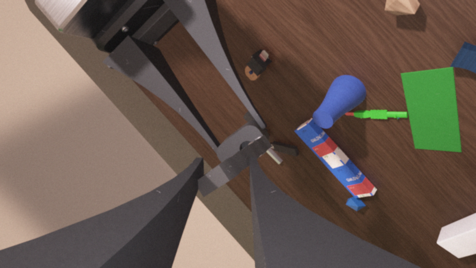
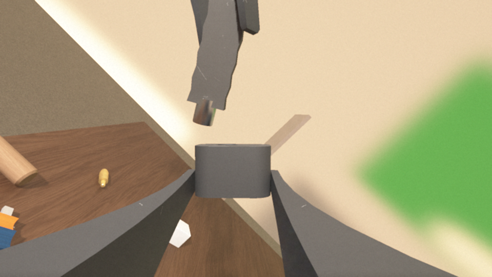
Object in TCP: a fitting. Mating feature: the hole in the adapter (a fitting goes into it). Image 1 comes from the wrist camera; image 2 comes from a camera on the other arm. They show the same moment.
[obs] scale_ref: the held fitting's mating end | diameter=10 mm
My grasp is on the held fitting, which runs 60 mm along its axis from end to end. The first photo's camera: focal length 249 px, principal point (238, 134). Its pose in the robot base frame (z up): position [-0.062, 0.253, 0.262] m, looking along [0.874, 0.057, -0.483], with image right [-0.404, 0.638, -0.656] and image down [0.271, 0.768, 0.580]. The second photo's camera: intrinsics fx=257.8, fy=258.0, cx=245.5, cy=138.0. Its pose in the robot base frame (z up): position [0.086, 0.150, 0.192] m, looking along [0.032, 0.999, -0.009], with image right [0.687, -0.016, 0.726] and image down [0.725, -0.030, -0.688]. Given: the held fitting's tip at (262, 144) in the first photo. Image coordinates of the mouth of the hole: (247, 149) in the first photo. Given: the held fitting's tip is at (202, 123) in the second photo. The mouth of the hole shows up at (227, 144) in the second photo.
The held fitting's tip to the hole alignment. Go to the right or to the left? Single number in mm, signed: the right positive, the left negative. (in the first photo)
-7.9
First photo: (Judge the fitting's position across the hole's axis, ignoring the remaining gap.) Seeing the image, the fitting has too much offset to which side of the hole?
The right
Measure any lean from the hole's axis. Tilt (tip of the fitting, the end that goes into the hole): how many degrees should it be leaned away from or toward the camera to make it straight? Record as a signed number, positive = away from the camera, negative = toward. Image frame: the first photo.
8°
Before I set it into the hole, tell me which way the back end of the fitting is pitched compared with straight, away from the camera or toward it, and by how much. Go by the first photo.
Away from the camera by 8°
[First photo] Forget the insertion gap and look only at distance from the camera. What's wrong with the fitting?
Too close to the camera.
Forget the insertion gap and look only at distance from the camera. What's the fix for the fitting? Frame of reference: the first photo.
Move it away from the camera.
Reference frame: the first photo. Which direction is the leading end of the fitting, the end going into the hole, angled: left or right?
right
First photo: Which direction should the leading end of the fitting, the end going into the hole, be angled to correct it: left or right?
left
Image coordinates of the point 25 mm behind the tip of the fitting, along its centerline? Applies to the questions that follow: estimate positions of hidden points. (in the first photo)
(245, 156)
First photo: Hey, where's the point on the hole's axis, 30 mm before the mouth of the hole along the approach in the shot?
(240, 163)
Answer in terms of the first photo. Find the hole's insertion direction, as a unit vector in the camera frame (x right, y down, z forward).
[0.16, -0.21, 0.97]
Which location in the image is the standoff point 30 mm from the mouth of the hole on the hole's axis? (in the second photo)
(227, 82)
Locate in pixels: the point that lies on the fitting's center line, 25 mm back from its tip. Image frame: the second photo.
(214, 72)
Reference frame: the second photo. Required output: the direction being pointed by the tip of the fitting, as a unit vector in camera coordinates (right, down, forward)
[-0.26, 0.95, 0.18]
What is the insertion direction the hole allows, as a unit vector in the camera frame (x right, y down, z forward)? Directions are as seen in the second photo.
[-0.01, 1.00, 0.03]
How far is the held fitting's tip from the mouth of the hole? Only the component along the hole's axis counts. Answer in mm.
10.2 mm
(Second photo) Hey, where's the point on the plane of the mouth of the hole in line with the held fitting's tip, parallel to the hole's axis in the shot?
(202, 144)
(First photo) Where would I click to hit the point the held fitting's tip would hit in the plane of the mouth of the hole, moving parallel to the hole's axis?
(263, 140)
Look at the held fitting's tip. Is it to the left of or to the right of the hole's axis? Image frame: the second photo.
Left
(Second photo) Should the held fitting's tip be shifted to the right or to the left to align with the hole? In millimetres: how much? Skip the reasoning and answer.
12.0 mm right
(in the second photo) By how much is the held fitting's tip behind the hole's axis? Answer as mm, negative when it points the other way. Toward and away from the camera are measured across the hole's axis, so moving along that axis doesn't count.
3.2
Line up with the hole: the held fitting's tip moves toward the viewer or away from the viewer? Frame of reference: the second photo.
Toward
